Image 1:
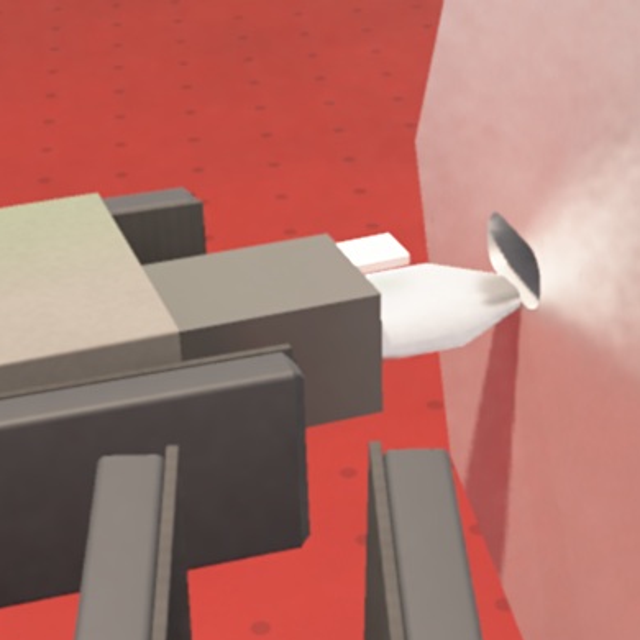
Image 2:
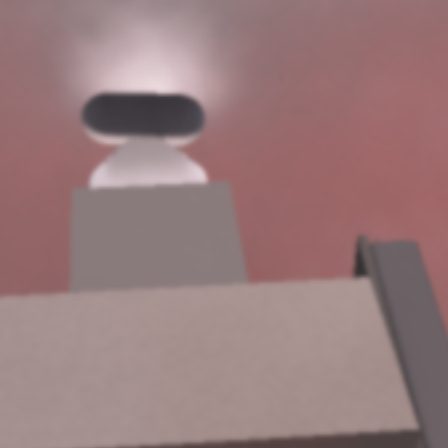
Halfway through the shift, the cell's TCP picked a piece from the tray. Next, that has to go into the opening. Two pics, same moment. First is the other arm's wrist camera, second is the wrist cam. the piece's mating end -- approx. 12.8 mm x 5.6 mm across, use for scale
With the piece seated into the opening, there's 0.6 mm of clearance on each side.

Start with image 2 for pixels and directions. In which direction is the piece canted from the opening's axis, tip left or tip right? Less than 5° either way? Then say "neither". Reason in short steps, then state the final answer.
Tip at (145, 146)
30 mm back along its center line: (159, 318)
If it were straight, that would be at (144, 319)
The difference has a component of 14.7 px right
At about 10.77 px/mm, that's 14.7 / 10.77 = 1.4 mm
Its back end leans asin(1.4 / 30) = 3° that way, so its tip points left
Answer: neither
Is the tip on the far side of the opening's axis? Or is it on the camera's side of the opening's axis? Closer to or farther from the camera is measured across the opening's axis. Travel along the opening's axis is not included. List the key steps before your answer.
Image 2: tip at (145, 146), opening at (143, 118)
Image 1: tip at (509, 291), opening at (513, 259)
Let g be the gap along the axis, d the offset away from image 2's camera, and s the offset to the right in image 2
s ≈ 0.2 mm
In image 2 it looks 3.2 mm out along the axis: 0.51 g + 0.86 d = 3.2
In image 1 it looks 0.8 mm out along the axis: 0.93 g + 0.18 d - 0.33 s = 0.8
Solving: g = 0.2 mm, d = 3.6 mm
Answer: Far side
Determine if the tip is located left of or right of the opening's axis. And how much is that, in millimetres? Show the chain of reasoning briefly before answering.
Tip at (145, 146), opening at (143, 118)
Gap along the axis ≈ 0.3 mm
Pushed straight in, it lands at (145, 145)
Its miss has a component of 1.7 px right
Scale that way ≈ 8.76 px/mm
Offset = 1.7 / 8.76 = 0.2 mm
Answer: Right, 0.2 mm
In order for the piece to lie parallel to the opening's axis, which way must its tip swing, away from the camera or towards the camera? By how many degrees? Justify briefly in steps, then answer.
If it were straight, the piece would be seen about 32° from end-on
It's seen about 32° from end-on
Its back end leans 32 - 32 = 0°
Answer: 0°
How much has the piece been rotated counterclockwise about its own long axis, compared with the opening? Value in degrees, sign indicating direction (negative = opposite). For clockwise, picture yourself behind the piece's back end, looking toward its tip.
3
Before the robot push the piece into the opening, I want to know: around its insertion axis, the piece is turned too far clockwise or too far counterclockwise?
Too far counterclockwise
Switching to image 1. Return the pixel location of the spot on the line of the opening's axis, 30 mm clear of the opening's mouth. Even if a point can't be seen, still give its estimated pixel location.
(235, 305)
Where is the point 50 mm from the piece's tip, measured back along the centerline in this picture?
(40, 381)
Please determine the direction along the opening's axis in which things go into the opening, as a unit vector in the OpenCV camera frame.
[0.96, -0.17, 0.22]
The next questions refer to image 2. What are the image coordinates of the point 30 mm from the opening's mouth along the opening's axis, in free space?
(142, 287)
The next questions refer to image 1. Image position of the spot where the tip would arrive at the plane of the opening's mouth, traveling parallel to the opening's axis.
(512, 290)
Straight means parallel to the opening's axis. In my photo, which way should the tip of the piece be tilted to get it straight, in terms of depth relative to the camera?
Toward the camera
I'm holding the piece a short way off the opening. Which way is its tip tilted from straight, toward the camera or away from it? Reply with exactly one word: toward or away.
away
